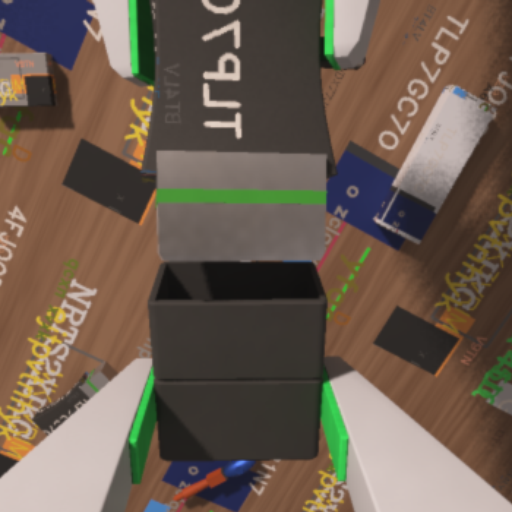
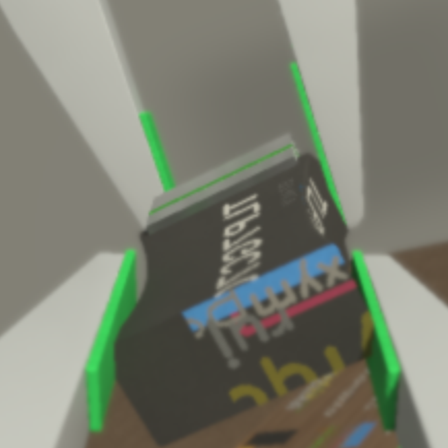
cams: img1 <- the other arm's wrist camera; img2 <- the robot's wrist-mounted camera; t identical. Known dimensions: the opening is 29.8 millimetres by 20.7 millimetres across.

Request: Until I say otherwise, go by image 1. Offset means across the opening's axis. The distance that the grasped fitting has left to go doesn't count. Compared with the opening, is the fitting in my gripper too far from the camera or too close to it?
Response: It's too close to the camera.
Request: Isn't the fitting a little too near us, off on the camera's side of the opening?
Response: Yes
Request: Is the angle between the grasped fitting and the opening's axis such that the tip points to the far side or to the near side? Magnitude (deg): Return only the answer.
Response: Near side, 18 degrees
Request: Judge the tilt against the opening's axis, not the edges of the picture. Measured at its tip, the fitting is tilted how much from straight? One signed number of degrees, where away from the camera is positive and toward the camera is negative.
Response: -18°
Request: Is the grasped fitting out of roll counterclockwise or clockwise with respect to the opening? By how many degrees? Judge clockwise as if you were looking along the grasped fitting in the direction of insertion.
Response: Counterclockwise, 8 degrees
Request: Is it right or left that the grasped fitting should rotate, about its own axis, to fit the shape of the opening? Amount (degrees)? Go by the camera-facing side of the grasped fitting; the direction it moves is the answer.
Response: Left, 8 degrees
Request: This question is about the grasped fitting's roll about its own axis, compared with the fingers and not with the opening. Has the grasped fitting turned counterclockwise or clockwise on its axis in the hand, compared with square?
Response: Counterclockwise
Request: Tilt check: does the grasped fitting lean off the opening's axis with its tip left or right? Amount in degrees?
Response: 0 degrees
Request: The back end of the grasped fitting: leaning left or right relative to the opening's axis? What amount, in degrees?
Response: 0 degrees
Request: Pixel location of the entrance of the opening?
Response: (237, 279)
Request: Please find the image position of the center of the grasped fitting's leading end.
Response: (236, 260)
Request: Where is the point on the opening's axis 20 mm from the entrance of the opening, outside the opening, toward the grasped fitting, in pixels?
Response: (236, 175)
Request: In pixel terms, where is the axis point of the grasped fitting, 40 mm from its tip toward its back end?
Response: (234, 24)
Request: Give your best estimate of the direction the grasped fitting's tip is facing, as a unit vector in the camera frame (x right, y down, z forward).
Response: [0.00, 0.99, 0.16]
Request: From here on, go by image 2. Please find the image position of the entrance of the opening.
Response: (255, 236)
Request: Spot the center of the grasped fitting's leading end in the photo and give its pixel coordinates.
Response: (244, 206)
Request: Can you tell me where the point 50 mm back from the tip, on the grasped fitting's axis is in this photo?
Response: (243, 323)
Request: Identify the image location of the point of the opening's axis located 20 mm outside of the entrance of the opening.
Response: (245, 243)
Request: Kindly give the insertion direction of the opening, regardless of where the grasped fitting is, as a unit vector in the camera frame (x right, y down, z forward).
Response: [0.08, -0.06, 1.00]
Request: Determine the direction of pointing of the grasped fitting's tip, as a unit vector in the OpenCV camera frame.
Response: [-0.02, -0.35, 0.94]
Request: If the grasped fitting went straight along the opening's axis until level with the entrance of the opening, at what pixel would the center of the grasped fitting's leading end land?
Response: (247, 205)
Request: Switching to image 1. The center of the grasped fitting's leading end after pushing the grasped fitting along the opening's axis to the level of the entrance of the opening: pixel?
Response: (236, 291)
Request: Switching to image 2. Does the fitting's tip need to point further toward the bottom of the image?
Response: Yes
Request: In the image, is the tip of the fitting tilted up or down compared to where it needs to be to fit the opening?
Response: up
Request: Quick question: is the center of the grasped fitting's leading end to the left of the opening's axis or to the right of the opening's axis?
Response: Left
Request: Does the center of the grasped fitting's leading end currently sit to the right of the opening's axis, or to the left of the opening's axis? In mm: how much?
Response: Left, 1.6 mm
